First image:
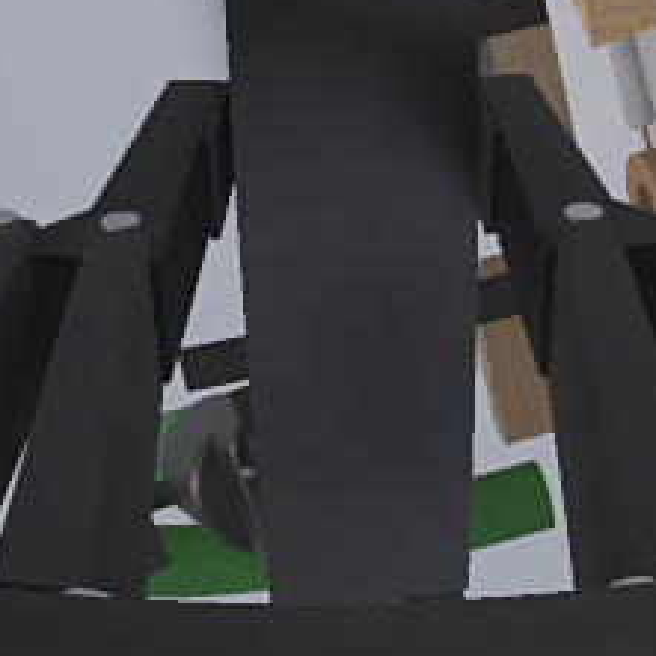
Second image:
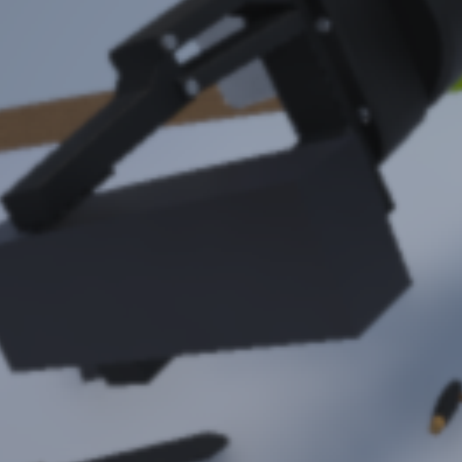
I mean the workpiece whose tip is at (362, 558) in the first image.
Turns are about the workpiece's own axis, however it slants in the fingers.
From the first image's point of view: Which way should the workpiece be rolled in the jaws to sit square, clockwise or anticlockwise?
Clockwise
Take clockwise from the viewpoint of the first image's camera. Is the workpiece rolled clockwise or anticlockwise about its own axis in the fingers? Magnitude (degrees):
Anticlockwise, 6 degrees
